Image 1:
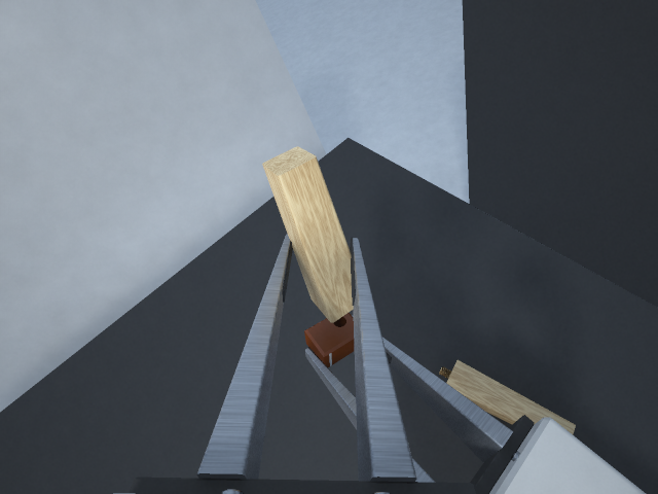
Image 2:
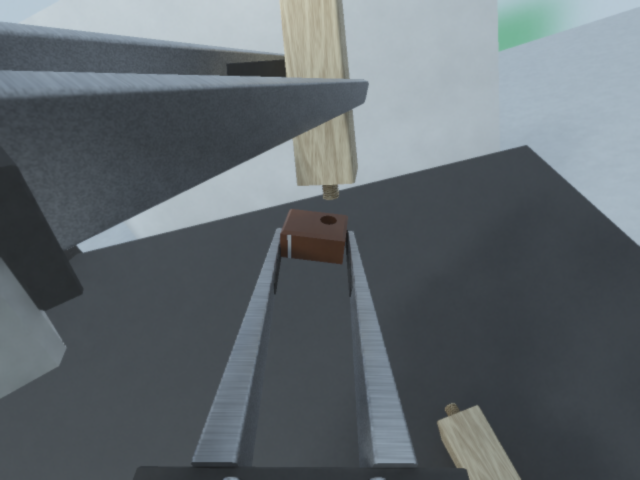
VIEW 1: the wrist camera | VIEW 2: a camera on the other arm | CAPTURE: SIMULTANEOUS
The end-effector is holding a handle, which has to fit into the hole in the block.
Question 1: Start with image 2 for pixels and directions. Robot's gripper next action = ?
Swing the handle's back end 9° to the right and 7° toward the viewer, pivoting on its tip. Move the handle 2.4 mm away from the viewer. Then guide it straight in.
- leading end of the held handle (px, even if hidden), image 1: [342, 309]
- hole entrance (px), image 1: [339, 321]
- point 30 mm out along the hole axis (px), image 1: [338, 290]
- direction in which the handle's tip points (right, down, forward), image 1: [0.23, 0.72, 0.65]
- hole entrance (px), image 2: [328, 220]
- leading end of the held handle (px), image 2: [331, 197]
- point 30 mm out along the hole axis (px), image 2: [332, 164]
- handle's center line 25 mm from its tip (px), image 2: [326, 143]
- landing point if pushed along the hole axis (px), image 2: [329, 222]
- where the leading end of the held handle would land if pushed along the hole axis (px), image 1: [342, 323]
